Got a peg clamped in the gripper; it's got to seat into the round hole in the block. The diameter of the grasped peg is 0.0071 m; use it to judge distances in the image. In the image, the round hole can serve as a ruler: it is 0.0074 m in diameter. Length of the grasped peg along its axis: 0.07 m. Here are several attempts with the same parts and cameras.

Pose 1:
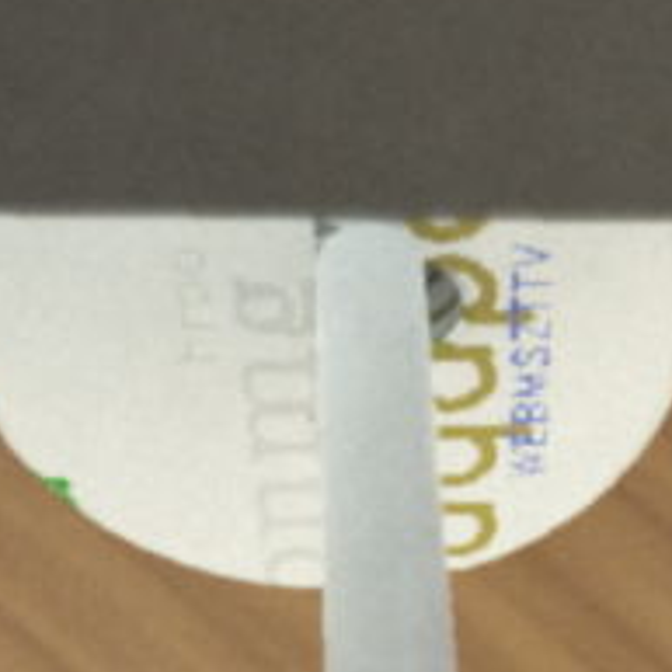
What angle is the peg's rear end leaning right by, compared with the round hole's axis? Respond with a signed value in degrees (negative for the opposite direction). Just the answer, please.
+1
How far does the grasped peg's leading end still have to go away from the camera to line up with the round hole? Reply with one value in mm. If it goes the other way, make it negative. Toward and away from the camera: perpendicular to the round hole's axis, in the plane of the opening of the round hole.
+4.2
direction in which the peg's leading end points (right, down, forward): [-0.08, -0.75, 0.65]

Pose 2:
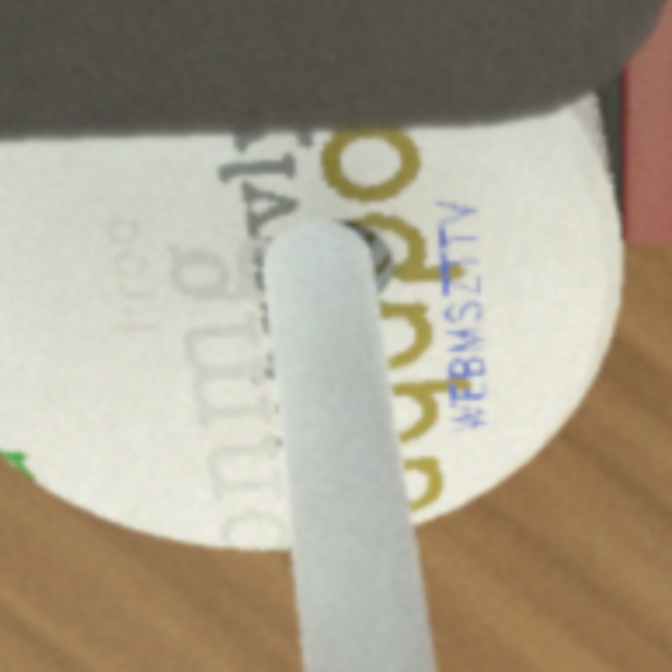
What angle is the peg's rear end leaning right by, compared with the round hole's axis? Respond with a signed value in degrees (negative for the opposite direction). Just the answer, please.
+4
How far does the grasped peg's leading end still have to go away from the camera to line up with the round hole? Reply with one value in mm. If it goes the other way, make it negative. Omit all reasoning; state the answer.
+5.2
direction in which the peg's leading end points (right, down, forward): [-0.14, -0.75, 0.64]

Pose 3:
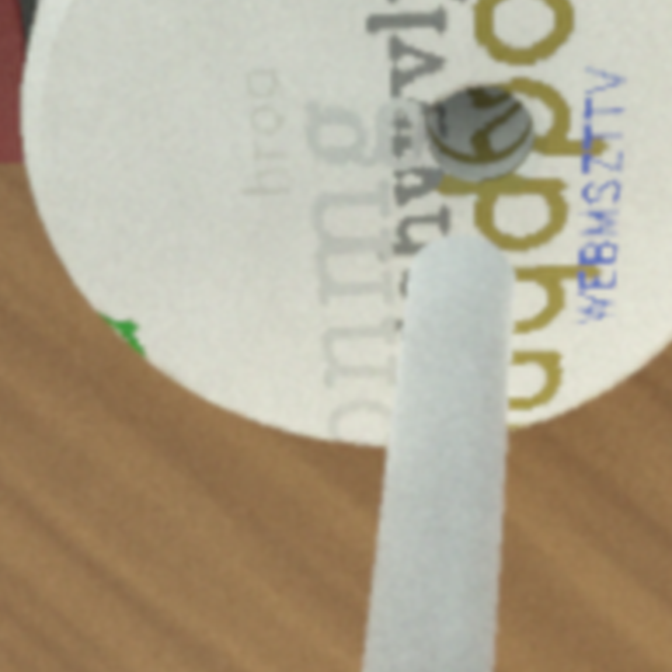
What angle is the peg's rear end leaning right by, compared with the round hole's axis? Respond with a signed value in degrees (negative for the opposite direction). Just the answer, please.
-5
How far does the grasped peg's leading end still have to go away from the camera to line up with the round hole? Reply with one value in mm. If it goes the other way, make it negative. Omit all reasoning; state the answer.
-4.6
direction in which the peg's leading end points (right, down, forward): [0.03, -0.74, 0.67]

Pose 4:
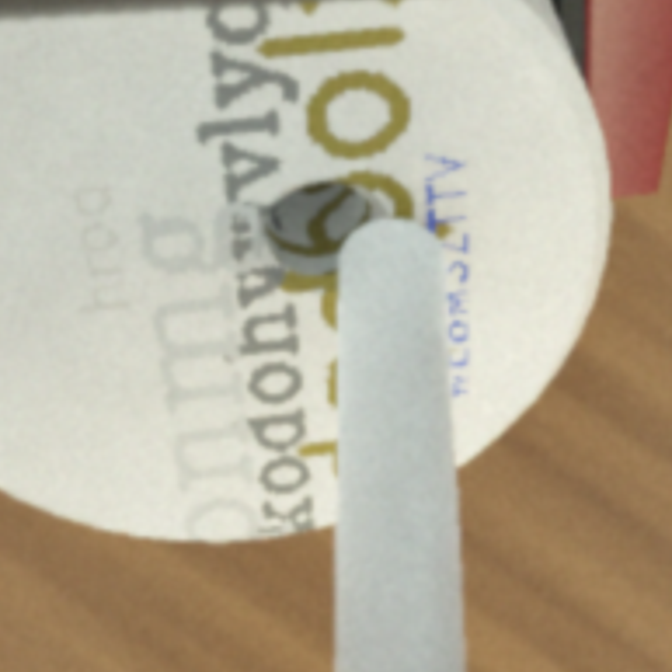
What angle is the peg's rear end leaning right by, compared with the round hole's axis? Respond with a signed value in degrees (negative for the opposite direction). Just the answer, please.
-9
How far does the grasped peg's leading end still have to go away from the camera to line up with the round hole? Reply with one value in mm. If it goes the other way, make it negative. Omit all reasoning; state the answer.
-2.0
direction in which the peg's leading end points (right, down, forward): [-0.05, -0.76, 0.65]

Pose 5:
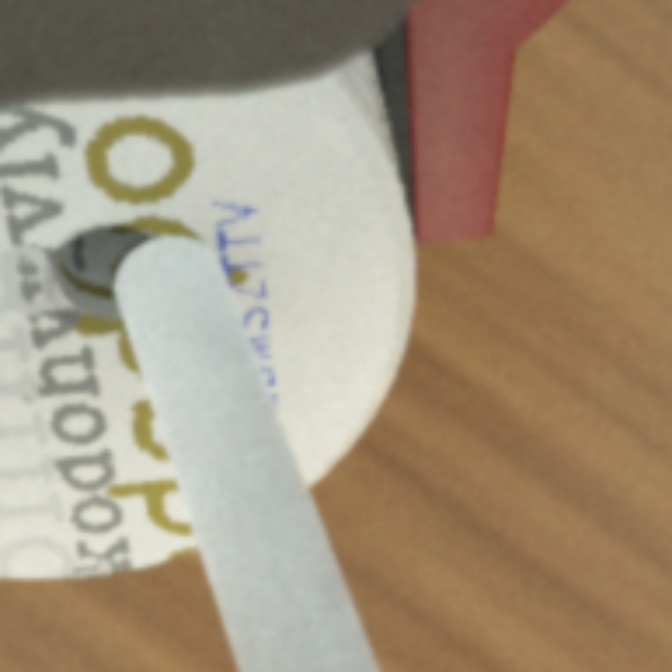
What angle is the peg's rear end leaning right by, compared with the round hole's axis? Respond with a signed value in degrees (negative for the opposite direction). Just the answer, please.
+9
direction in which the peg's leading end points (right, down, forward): [-0.32, -0.72, 0.61]

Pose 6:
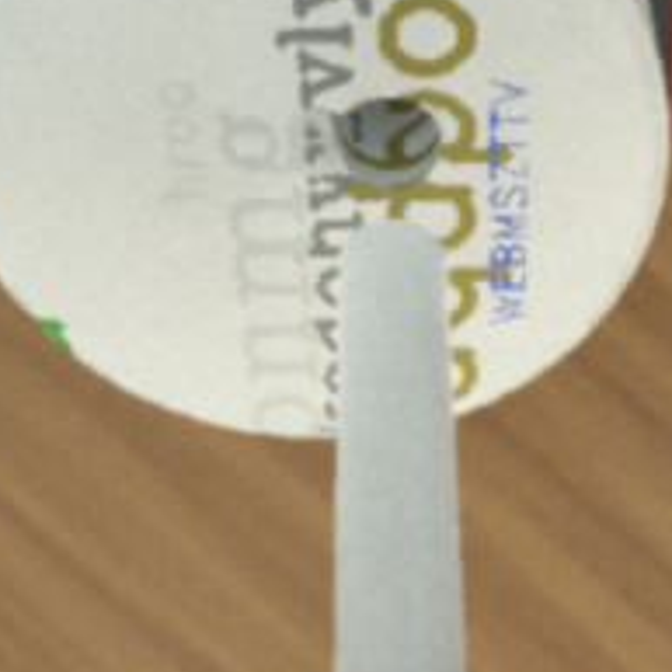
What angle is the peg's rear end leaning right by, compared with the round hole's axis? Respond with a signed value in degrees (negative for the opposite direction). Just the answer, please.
0
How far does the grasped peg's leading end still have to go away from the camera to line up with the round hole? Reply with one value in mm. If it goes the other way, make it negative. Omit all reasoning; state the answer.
0.0
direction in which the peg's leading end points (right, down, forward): [-0.05, -0.76, 0.65]

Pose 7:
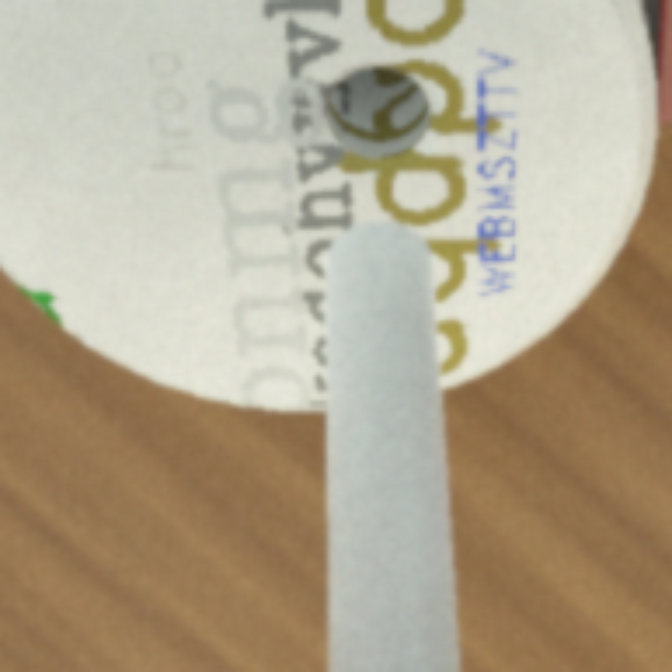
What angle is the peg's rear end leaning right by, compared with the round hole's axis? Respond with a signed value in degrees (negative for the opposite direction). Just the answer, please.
+1
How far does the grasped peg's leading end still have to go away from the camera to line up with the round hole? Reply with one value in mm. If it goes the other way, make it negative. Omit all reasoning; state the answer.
-1.4
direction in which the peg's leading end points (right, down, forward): [-0.07, -0.76, 0.65]

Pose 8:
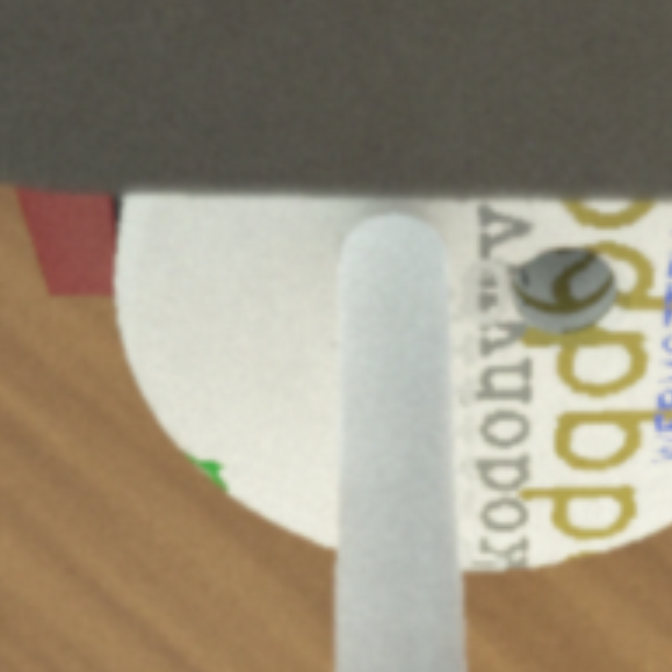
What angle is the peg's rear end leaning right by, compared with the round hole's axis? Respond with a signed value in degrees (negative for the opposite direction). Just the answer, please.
0
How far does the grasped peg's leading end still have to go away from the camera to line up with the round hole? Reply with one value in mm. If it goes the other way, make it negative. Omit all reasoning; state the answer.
+6.1
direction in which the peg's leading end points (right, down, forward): [-0.05, -0.76, 0.64]
